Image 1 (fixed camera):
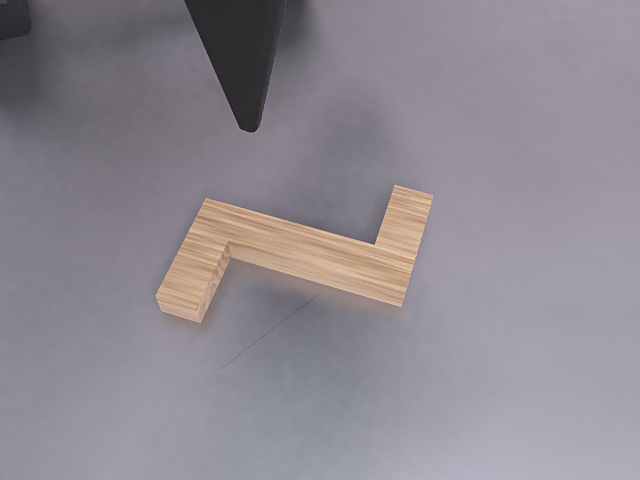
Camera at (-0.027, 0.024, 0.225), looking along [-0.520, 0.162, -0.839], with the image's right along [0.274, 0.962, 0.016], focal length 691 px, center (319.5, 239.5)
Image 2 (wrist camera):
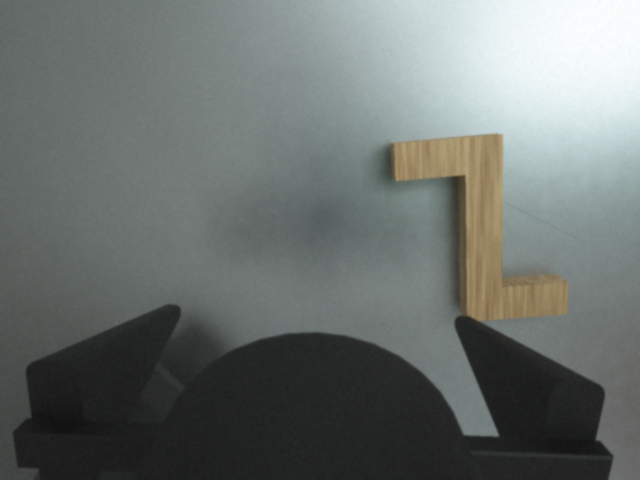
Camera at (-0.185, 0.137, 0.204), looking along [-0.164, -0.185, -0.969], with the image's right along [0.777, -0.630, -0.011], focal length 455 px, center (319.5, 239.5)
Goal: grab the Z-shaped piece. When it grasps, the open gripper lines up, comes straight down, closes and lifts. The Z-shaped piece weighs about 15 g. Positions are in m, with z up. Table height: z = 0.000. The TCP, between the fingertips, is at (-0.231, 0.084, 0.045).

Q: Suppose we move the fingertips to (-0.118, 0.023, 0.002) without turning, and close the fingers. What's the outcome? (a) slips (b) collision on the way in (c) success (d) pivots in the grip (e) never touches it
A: b
